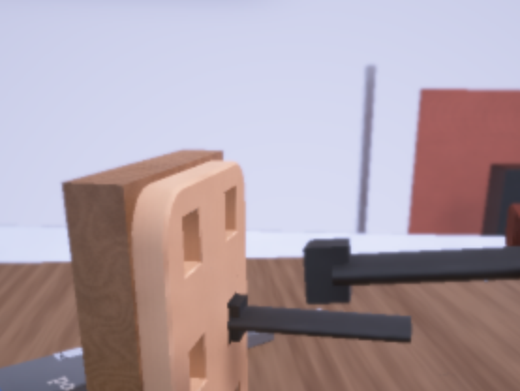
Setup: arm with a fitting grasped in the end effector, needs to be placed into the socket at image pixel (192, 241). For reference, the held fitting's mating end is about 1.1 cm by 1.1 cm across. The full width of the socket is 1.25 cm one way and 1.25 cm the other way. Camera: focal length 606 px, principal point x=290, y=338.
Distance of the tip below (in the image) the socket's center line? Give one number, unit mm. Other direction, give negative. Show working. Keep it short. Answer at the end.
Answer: Tip at x=307, y=271, socket at x=192, y=241
Gap along the axis ≈ 27.1 mm
Pushed straight in, it lands at x=176, y=263
Its miss has a component of 22.7 px toward the bottom of the picture
Scale that way ≈ 4.73 px/mm
Offset = 22.7 / 4.73 = 4.8 mm
Final answer: 4.8

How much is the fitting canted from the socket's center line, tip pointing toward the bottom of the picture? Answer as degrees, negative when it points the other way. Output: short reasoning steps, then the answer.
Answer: Tip at x=307, y=271
30 mm back along its center line: x=462, y=264
If it were straight, that would be at x=461, y=280
The difference has a component of 15.4 px toward the top of the picture
At about 5.25 px/mm, that's 15.4 / 5.25 = 2.9 mm
Its rear end leans asin(2.9 / 30) = 6° that way, so its tip points toward the bottom of the picture
Final answer: 6

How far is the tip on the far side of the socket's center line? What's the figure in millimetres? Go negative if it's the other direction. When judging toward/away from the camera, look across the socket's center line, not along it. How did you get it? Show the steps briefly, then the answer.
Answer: Tip at x=307, y=271, socket at x=192, y=241
Gap along the axis ≈ 27.1 mm
Pushed straight in, it lands at x=176, y=263
Its miss has a component of 16.1 px nearer to the camera
Scale that way ≈ 1.48 px/mm
Offset = 16.1 / 1.48 = 10.9 mm
Final answer: -10.9

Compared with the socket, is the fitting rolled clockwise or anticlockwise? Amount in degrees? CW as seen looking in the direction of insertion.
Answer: 4 degrees clockwise

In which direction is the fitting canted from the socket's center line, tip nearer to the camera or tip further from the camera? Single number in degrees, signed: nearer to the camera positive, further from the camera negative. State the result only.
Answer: 0
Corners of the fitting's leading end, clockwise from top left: x=308, y=241, x=311, y=290, x=305, y=303, x=302, y=249
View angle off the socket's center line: 73 degrees
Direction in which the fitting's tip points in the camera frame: [-0.99, 0.02, 0.15]
